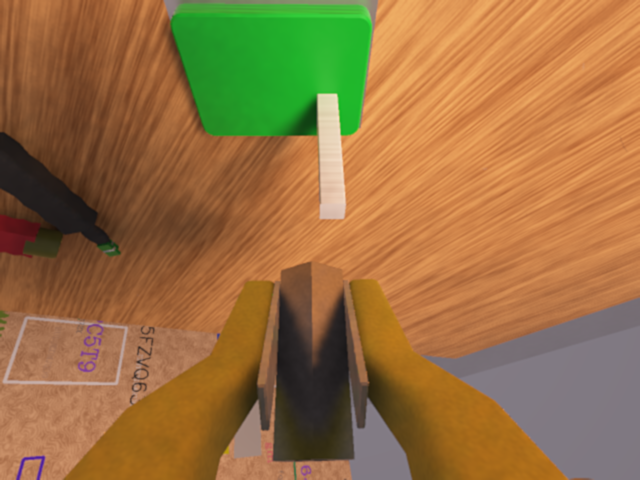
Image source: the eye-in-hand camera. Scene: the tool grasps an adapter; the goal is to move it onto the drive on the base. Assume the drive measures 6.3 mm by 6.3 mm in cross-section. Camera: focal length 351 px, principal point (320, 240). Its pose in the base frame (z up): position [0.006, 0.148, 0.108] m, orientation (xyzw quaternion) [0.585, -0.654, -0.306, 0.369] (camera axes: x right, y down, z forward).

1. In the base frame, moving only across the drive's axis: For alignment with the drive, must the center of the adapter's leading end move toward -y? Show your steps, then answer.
Move to the right ≈ 5.4 mm, along [-0.02, -0.99, 0.10]
Move further from the camera ≈ 0.5 mm, along [-1.00, 0.02, 0.00]
y: 5.4 × -0.99 + 0.5 × 0.02 = -5.3 mm
Final answer: yes
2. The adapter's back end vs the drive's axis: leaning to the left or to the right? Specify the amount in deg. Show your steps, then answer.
Leading end at (311, 277)
30 mm back along its center line: (313, 429)
If it were straight, that would be at (313, 429)
The difference has a component of 0.1 px to the right
At about 5.69 px/mm, that's 0.1 / 5.69 = 0.0 mm
Its back end leans asin(0.0 / 30) = 0° that way
Final answer: 0°
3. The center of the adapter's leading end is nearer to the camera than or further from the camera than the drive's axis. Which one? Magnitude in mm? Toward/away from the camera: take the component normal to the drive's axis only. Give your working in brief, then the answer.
Leading end at (311, 277), drive at (332, 211)
Gap along the axis ≈ 18.5 mm
Pushed straight on, it lands at (311, 211)
Its miss has a component of 1.2 px nearer to the camera
Scale that way ≈ 2.44 px/mm
Offset = 1.2 / 2.44 = 0.5 mm
Final answer: nearer, 0.5 mm
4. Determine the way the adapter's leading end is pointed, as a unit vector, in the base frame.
[-0.01, -0.10, -0.99]
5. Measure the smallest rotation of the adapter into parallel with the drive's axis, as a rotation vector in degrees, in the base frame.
[0, 0, 0]
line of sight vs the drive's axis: 52°
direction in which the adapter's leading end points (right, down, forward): [-0.02, -0.84, 0.55]
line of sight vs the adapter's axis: 63°
